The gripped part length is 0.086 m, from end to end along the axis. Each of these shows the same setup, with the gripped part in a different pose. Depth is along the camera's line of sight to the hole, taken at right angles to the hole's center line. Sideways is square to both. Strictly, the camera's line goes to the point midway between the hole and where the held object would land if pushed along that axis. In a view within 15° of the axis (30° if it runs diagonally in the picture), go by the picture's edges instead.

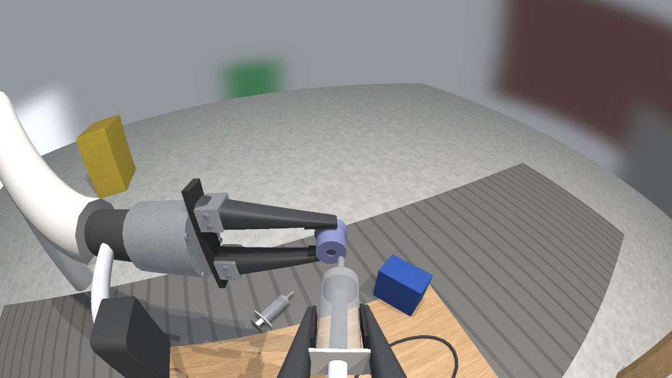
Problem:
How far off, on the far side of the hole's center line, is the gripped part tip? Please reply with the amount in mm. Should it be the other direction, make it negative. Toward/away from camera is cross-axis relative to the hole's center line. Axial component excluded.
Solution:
2.6
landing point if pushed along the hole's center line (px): [340, 255]

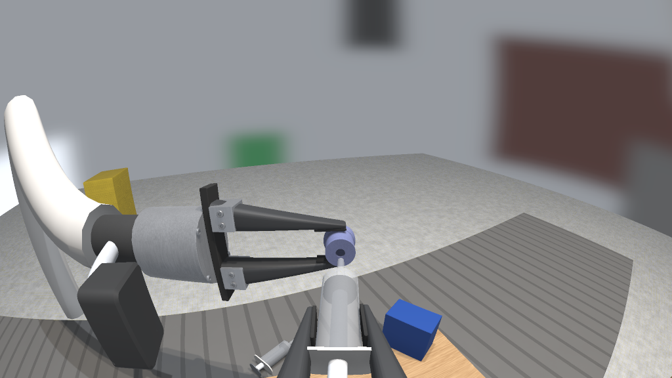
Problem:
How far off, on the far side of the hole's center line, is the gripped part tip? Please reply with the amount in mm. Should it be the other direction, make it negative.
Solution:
3.4
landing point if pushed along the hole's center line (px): [340, 258]

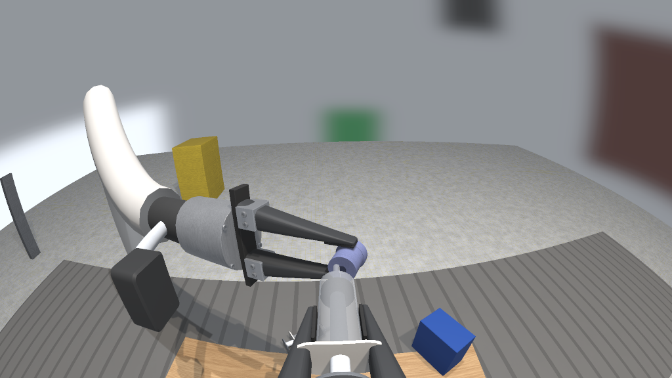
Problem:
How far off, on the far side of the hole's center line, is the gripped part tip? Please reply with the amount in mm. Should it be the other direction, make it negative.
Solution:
-2.0
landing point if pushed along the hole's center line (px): [337, 264]

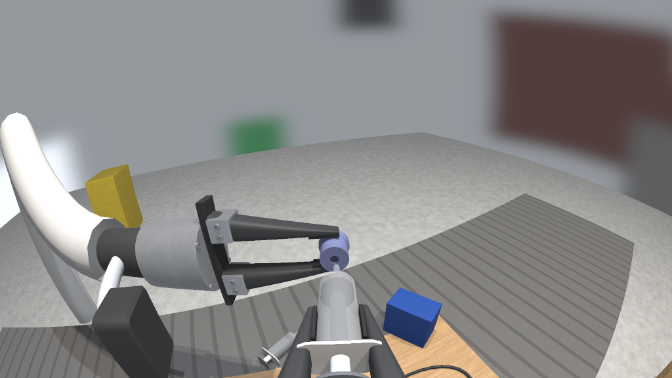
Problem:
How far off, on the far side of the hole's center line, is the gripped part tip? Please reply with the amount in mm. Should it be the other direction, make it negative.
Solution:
1.2
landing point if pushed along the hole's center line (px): [336, 261]

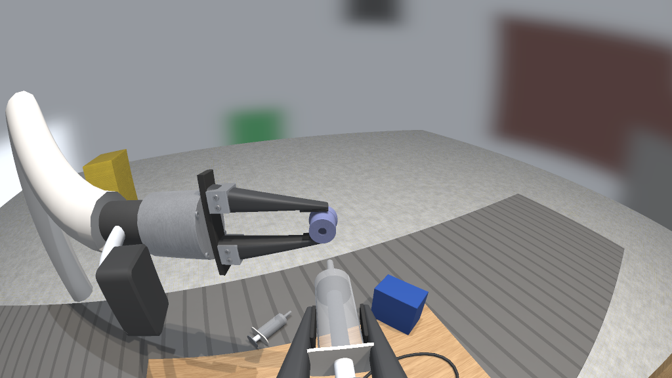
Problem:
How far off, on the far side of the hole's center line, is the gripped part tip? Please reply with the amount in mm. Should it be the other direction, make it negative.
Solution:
7.3
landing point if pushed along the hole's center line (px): [329, 241]
